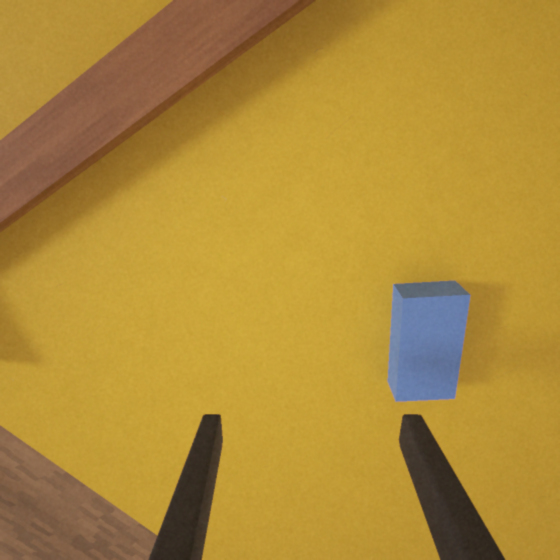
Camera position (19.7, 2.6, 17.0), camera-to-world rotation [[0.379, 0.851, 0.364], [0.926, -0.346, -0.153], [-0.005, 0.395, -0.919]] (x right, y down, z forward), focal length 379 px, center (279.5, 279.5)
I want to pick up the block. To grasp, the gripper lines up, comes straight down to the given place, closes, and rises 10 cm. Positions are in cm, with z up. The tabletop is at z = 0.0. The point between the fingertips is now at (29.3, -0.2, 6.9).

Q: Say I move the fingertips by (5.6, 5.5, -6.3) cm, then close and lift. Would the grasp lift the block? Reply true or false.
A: true
